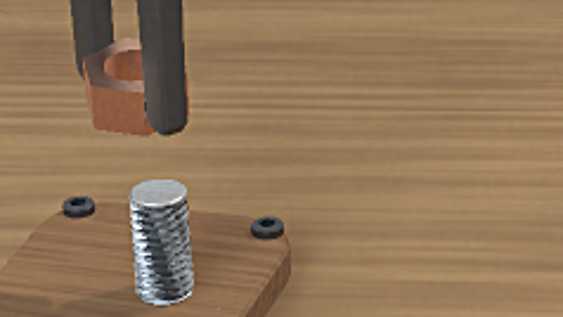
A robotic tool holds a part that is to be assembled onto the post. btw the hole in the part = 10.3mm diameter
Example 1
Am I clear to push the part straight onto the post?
Not yet. Tilt the part's top 7° away from the camera, pivoting on its lower end. Shift the part 2.3 mm right and 4.0 mm toward the camera. Then slide it straight on.
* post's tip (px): [157, 191]
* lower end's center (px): [137, 108]
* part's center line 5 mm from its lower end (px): [135, 83]
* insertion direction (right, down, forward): [0.05, 0.93, 0.36]
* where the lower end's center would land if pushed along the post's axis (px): [143, 181]
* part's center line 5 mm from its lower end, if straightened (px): [135, 81]
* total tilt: 7°
